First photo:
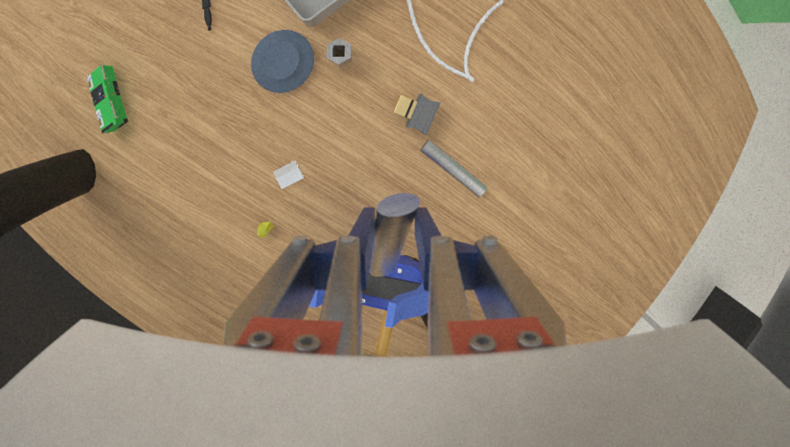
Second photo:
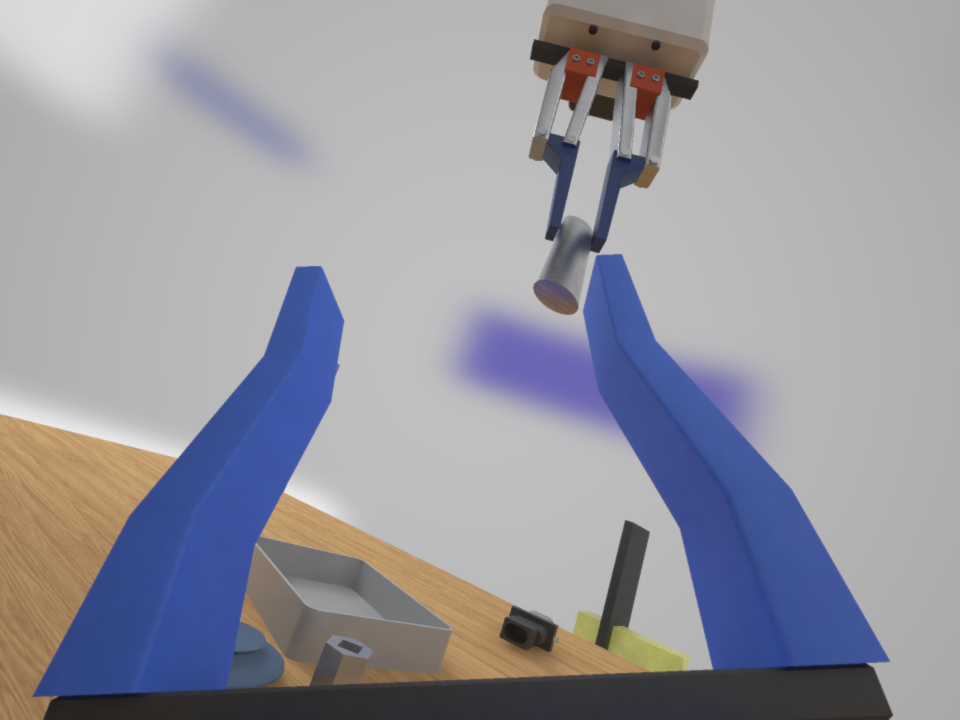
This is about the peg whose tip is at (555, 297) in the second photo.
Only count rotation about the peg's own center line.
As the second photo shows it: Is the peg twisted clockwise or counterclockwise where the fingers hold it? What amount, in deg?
17.7° clockwise
